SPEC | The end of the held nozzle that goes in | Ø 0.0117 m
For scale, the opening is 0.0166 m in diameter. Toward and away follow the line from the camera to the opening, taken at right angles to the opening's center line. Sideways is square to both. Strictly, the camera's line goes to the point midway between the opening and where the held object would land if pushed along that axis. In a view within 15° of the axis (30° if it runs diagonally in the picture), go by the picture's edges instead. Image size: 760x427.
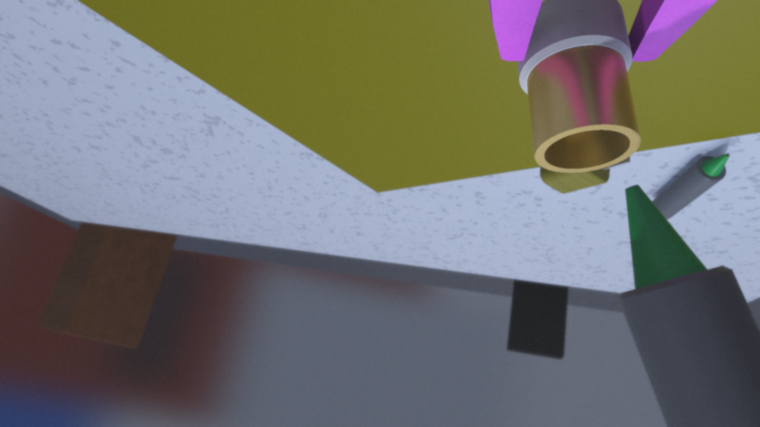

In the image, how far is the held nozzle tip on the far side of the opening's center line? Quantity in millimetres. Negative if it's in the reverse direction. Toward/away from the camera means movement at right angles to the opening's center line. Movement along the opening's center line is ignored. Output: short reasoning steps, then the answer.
Tip at [631, 187], opening at [586, 150]
Gap along the axis ≈ 11.8 mm
Pushed straight in, it lands at [621, 131]
Its miss has a component of 12.5 px closer to the camera
Scale that way ≈ 2.32 px/mm
Offset = 12.5 / 2.32 = 5.4 mm
So: -5.4

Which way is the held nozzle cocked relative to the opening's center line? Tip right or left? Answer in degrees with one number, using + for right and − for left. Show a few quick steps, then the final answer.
Tip at [631, 187]
30 mm back along its center line: [700, 351]
If it were straight, that would be at [663, 356]
The difference has a component of 40.5 px right
At about 6.97 px/mm, that's 40.5 / 6.97 = 5.8 mm
Its rear end leans asin(5.8 / 30) = 11° that way, so its tip points left
So: -11

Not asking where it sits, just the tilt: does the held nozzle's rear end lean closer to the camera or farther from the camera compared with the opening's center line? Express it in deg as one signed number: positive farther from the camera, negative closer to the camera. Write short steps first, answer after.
If it were straight, the held nozzle would be seen about 68° from end-on
It's seen about 80° from end-on
Its rear end leans 80 - 68 = 12° farther from the camera, so its tip points closer to the camera
So: 12

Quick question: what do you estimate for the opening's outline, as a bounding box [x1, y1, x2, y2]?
[544, 130, 630, 168]

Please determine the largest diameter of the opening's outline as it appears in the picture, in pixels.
87 px

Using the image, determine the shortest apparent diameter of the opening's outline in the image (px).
36 px
